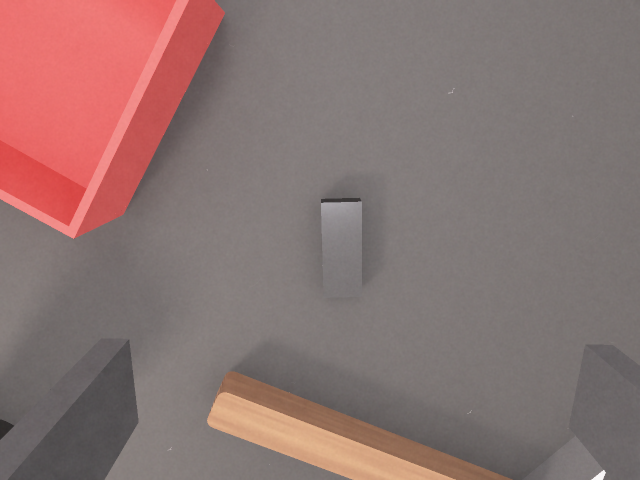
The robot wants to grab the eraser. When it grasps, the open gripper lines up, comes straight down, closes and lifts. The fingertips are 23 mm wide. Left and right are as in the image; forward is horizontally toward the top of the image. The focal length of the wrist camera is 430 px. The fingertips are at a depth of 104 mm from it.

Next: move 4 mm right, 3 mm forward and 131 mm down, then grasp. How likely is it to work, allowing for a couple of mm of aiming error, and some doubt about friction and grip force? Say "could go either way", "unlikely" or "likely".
could go either way
